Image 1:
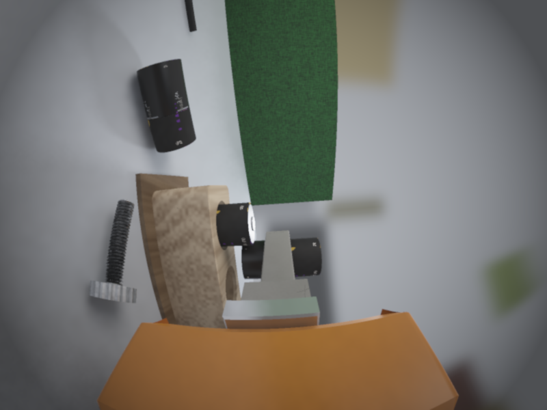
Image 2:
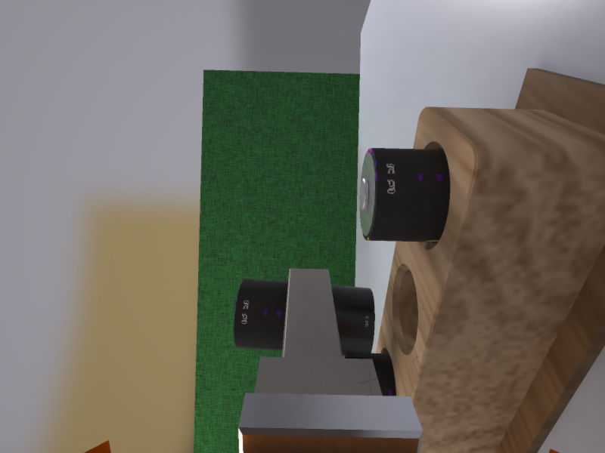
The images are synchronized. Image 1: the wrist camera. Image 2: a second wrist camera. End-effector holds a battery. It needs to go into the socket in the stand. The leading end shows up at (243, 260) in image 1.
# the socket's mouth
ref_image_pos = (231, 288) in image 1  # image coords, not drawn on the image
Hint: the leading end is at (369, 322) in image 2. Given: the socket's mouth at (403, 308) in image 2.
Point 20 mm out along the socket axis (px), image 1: (261, 287)
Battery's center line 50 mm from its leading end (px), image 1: (317, 256)
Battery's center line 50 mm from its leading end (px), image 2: (240, 312)
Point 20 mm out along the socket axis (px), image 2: (345, 306)
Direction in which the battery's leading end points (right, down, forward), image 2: [1.00, 0.07, -0.02]
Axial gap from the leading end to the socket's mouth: 8.5 mm
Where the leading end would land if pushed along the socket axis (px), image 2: (391, 322)
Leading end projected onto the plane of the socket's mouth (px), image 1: (231, 260)
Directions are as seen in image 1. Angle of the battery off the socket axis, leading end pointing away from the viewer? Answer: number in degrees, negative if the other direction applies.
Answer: -3
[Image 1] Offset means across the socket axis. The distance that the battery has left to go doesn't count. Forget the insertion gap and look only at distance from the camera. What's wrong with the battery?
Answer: Too far from the camera.
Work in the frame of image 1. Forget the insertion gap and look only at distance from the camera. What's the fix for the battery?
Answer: Move it toward the camera.
